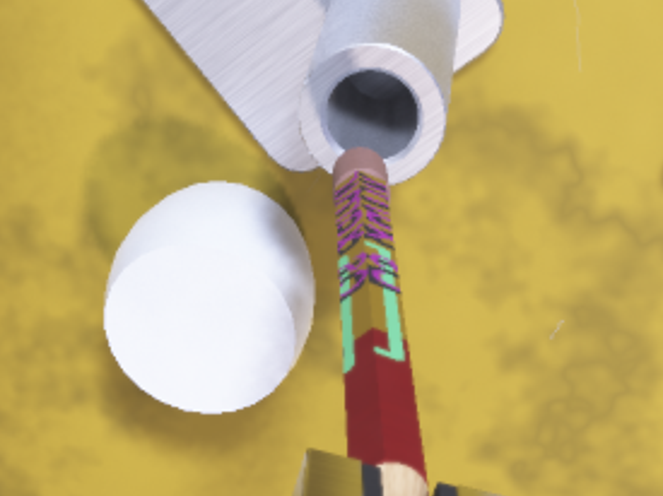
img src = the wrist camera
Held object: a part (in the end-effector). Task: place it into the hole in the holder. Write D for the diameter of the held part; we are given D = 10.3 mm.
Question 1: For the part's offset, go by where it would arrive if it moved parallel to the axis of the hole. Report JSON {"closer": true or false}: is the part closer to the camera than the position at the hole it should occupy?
{"closer": false}
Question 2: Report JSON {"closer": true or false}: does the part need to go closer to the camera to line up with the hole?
{"closer": true}
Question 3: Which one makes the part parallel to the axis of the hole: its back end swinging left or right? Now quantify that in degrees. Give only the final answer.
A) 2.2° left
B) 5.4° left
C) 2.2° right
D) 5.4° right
B
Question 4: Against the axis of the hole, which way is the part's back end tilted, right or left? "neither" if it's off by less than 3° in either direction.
right
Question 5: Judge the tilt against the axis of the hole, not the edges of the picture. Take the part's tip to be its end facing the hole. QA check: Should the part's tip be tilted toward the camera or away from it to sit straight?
The tip should be tilted 8.7° toward the camera.
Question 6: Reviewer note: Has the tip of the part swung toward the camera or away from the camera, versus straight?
The tip has swung 8.7° away from the camera.
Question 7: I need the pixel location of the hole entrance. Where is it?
[371, 118]
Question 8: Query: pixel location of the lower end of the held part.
[359, 173]
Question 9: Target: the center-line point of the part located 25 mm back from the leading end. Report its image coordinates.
[363, 216]
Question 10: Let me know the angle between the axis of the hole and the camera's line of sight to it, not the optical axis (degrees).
22.8
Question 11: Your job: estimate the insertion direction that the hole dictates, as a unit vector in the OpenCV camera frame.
[0.10, -0.63, 0.77]
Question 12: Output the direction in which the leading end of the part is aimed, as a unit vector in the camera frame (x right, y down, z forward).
[-0.02, -0.53, 0.85]
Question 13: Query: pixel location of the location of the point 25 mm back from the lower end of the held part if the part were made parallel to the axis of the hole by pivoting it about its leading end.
[345, 233]
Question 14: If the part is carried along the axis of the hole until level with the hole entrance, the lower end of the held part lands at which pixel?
[366, 143]
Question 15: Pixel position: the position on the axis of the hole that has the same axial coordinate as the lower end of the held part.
[364, 147]
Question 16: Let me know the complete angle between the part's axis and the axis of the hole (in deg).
10.2
